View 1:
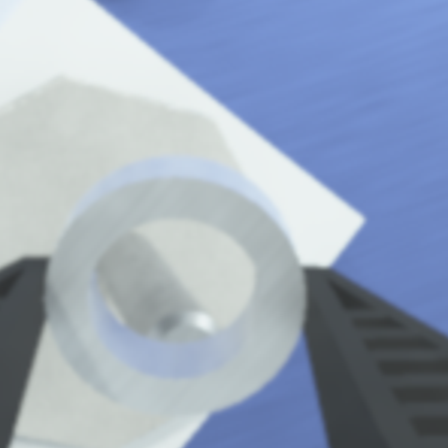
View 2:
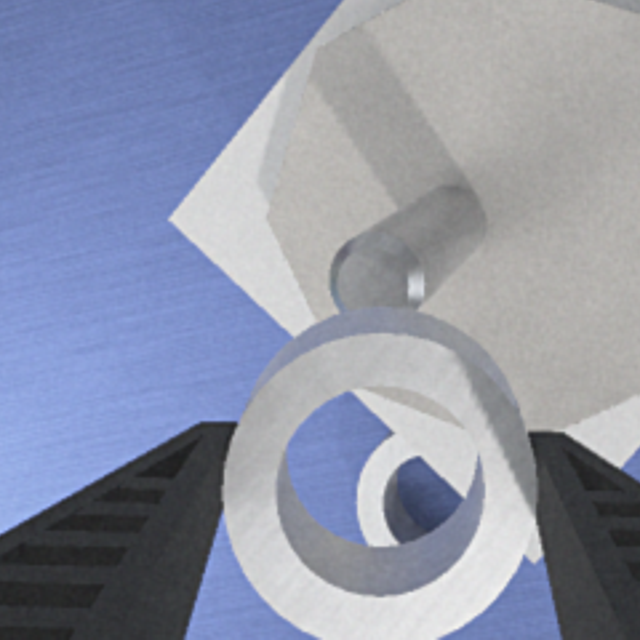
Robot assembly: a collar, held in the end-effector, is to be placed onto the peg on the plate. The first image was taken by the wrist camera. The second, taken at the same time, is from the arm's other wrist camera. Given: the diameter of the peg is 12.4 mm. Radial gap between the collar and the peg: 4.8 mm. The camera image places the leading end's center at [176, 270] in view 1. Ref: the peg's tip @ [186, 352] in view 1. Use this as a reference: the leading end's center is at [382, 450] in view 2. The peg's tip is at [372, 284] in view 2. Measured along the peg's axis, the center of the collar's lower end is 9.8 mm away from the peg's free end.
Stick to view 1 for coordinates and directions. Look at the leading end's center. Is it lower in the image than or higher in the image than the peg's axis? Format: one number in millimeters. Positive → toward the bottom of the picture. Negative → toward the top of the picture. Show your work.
Leading end at [176, 270], peg at [186, 352]
Gap along the axis ≈ 9.8 mm
Pushed straight on, it lands at [160, 250]
Its miss has a component of 104.1 px toward the top of the picture
Scale that way ≈ 6.24 px/mm
Offset = 104.1 / 6.24 = 16.7 mm
So: -16.7

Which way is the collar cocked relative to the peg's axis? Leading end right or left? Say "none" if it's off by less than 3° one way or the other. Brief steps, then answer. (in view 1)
Leading end at [176, 270]
10 mm back along its center line: [175, 295]
If it were straight, that would be at [194, 294]
The difference has a component of 18.6 px left
At about 7.64 px/mm, that's 18.6 / 7.64 = 2.4 mm
Its tail end leans asin(2.4 / 10) = 14° that way, so its leading end points right
So: right
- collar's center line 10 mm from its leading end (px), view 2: [380, 482]
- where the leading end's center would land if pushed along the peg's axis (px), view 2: [402, 422]

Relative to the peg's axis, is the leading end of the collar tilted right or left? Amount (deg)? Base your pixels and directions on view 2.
left, 14°

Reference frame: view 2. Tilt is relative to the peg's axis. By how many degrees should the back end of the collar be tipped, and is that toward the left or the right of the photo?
14°, toward the left.
